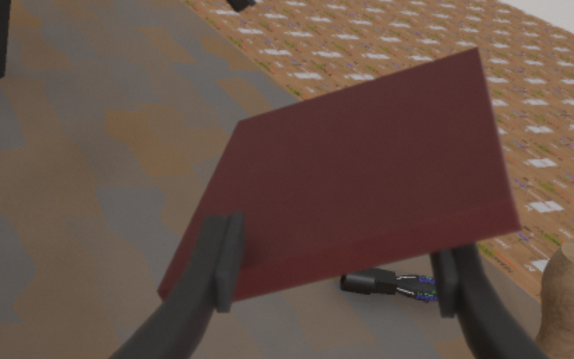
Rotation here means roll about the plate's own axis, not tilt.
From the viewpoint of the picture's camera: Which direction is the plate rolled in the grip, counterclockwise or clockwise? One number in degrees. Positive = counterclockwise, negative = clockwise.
+21.7

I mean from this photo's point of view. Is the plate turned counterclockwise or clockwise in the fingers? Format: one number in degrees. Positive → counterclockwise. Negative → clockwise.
+21.7

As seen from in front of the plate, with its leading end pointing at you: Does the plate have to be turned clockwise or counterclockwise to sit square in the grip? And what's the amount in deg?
21.7 degrees counterclockwise
